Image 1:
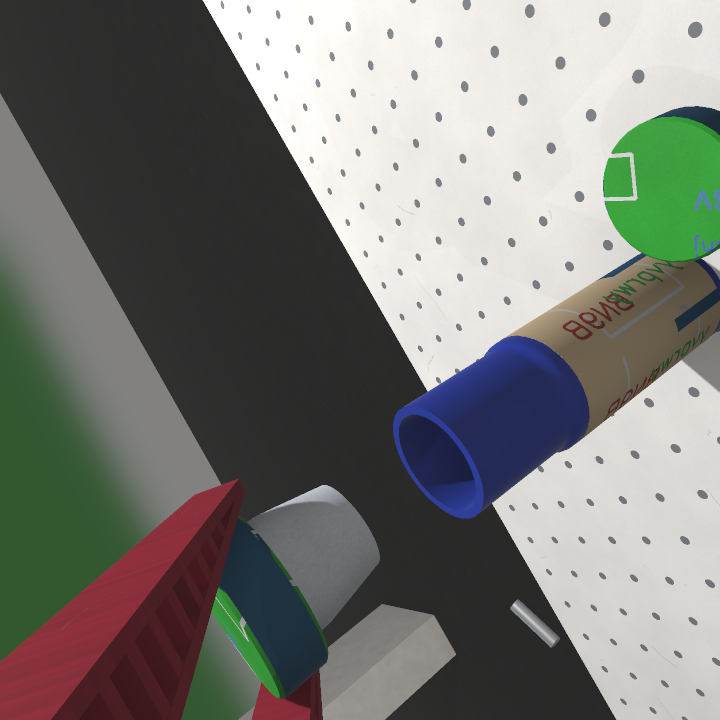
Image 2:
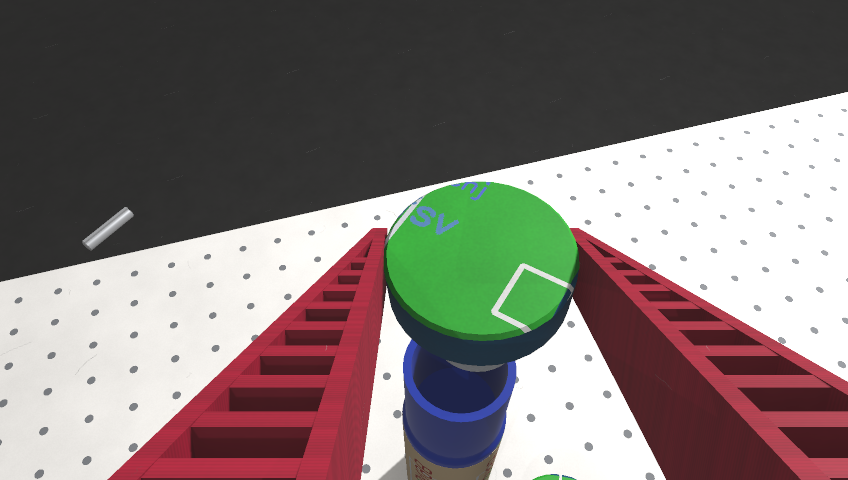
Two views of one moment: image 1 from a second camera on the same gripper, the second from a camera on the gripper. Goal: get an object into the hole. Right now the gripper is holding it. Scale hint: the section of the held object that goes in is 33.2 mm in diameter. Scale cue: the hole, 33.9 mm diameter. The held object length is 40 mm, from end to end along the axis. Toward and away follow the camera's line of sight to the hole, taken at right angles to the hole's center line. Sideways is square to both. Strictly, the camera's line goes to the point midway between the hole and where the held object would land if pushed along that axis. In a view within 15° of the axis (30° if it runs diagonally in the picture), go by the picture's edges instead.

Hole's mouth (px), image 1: (435, 462)
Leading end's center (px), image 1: (348, 524)
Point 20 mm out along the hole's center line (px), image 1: (386, 497)
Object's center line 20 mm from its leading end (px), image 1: (289, 570)
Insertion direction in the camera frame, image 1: [0.77, -0.43, 0.46]
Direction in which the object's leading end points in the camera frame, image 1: [0.75, -0.48, 0.45]
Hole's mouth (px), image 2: (459, 366)
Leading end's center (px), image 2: (476, 330)
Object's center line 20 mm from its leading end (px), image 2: (477, 294)
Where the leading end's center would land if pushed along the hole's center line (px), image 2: (468, 381)
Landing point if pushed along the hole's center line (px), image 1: (443, 457)
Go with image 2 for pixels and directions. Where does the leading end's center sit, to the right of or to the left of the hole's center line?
Right
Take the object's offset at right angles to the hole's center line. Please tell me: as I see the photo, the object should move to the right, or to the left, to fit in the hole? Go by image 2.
To the left
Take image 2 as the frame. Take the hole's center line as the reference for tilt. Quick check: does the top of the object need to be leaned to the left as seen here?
No.
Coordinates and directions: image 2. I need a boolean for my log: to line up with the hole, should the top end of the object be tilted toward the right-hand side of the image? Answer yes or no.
yes
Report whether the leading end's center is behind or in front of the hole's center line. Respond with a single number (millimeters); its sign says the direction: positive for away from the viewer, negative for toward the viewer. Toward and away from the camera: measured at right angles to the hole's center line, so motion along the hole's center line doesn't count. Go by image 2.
-5.1
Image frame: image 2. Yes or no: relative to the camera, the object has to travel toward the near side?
No
